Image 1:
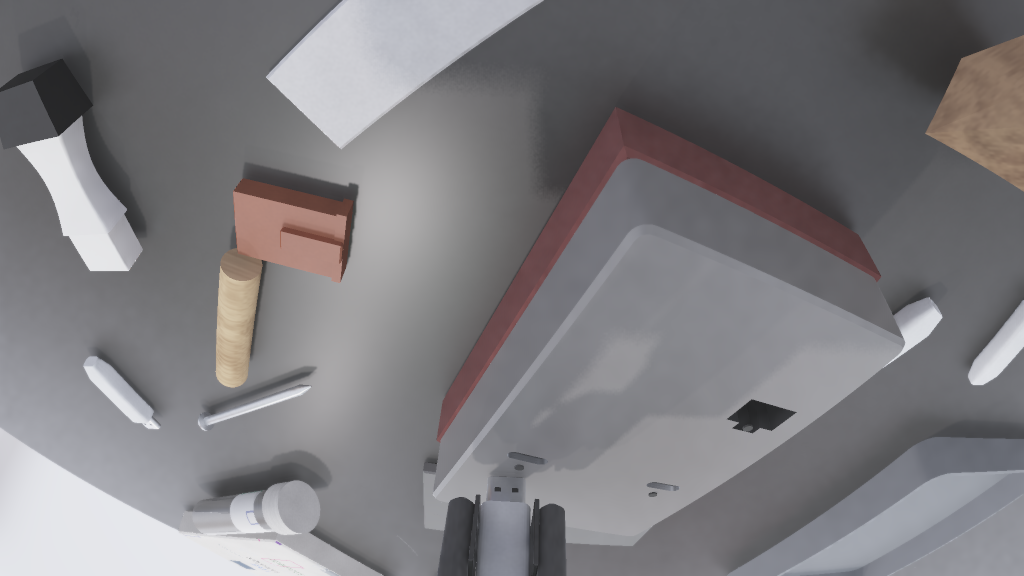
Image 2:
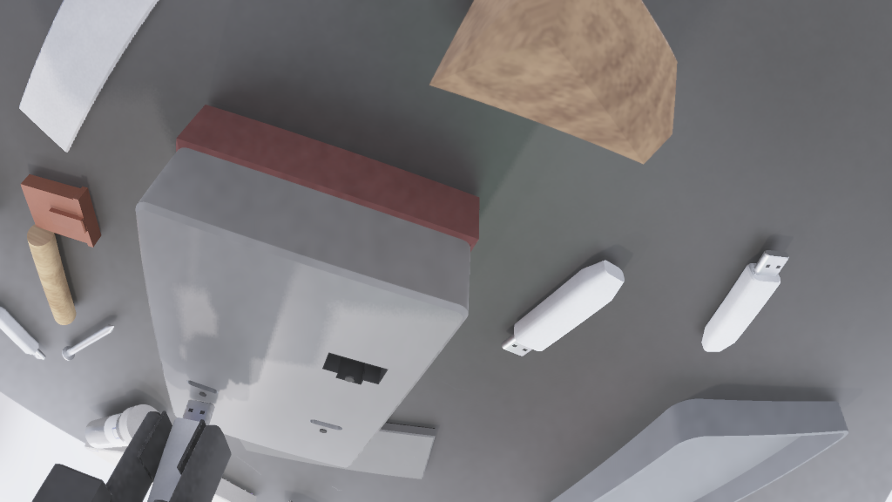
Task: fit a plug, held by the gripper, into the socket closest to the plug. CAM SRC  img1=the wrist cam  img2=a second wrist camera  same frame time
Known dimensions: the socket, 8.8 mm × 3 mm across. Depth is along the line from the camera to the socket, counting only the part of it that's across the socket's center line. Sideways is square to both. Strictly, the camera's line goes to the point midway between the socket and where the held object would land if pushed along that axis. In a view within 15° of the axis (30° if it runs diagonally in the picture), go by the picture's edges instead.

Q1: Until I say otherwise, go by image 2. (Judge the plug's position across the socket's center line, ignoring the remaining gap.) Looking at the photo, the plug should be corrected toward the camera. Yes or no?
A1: Yes
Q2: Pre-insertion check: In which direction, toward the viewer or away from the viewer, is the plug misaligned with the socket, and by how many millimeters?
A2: Away from the viewer, 9.9 mm
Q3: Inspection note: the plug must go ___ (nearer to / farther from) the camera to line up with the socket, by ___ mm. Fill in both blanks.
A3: Nearer to, 9.9 mm
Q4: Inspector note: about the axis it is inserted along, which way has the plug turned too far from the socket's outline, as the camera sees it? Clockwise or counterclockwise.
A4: counterclockwise
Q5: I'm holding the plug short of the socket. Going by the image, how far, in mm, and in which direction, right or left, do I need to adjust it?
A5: 1.3 mm, left
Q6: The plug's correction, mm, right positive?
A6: -1.3 mm
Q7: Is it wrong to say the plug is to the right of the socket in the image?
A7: No
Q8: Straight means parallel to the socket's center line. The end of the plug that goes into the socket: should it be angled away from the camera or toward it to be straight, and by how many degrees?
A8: Toward the camera, 3°
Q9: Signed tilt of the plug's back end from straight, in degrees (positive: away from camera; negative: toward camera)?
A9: -3°
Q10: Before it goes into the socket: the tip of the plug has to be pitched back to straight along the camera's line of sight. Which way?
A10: Toward the lens
